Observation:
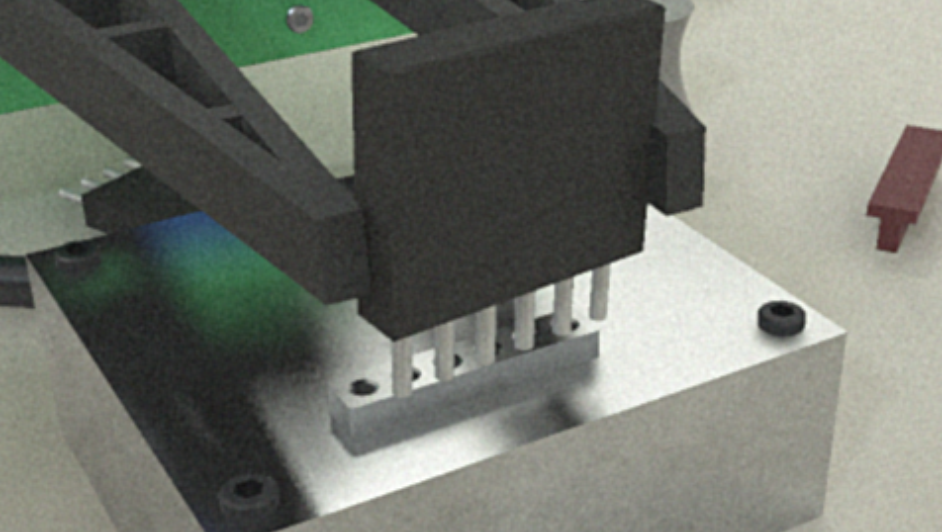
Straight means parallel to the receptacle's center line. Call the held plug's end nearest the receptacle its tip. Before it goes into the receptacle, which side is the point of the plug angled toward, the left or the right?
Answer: It's angled toward the left.

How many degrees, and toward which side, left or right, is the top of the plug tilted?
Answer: 2 degrees, right

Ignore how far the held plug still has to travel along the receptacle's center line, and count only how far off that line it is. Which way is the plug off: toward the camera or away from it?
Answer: Toward the camera, 9 mm.

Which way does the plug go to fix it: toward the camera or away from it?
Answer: Away from the camera, 9 mm.

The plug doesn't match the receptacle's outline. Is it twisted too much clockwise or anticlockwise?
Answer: anticlockwise

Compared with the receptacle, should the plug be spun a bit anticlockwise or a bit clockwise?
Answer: clockwise

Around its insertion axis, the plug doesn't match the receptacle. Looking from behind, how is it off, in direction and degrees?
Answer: Counter-clockwise by 7°

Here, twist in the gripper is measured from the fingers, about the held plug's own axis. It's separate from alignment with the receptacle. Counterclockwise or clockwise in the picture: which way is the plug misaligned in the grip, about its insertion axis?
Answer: counterclockwise

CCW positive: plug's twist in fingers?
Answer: +12°

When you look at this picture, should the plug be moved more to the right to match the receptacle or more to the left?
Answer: left

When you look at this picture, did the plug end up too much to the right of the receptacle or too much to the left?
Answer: right

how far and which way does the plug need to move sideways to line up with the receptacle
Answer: 4 mm left
